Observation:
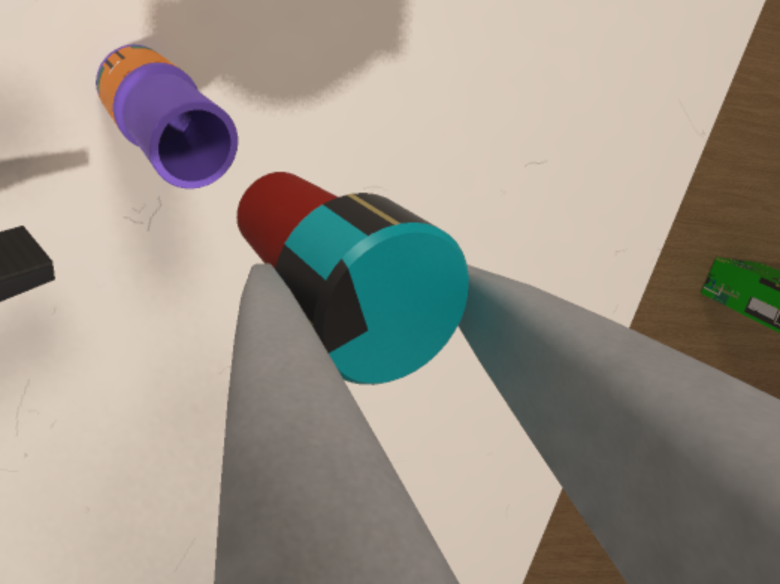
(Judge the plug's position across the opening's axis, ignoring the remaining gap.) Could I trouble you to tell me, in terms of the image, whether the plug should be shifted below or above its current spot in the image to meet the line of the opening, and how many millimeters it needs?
Below, 0.7 mm
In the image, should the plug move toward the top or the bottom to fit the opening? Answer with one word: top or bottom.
bottom
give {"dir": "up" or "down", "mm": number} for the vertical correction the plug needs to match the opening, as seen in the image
{"dir": "down", "mm": 0.7}
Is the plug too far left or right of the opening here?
right
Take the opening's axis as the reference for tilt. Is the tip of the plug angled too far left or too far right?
Too far left
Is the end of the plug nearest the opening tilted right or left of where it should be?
left
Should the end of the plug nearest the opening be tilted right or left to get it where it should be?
right
